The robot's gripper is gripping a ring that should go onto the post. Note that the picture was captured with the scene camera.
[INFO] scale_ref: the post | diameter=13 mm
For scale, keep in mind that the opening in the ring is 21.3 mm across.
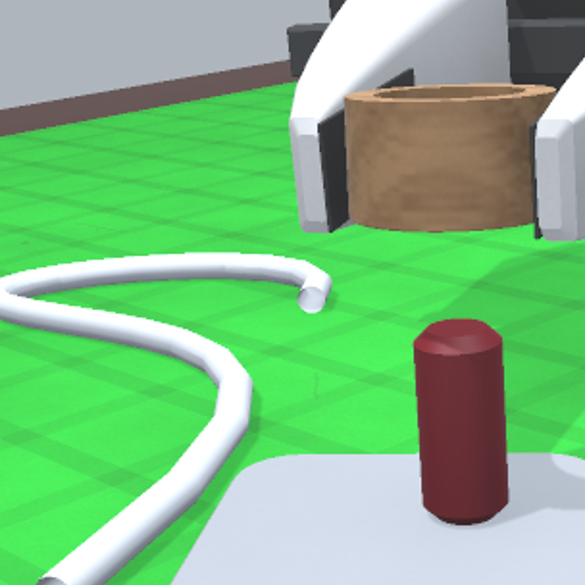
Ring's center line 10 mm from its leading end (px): [451, 144]
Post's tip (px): [457, 327]
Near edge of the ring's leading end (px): [453, 232]
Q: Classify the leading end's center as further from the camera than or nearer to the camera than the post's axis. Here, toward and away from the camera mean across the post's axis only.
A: Further
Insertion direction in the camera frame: [0.06, 0.95, 0.32]
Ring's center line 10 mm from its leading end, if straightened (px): [449, 145]
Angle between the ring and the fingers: 82°
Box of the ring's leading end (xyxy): [349, 199, 556, 232]
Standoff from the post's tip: 16.2 mm
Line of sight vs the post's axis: 73°
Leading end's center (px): [452, 215]
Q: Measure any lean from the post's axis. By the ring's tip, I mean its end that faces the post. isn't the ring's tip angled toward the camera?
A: yes
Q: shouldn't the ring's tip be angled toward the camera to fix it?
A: no
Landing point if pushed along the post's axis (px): [458, 324]
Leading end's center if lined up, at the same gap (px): [451, 217]
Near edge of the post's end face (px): [457, 336]
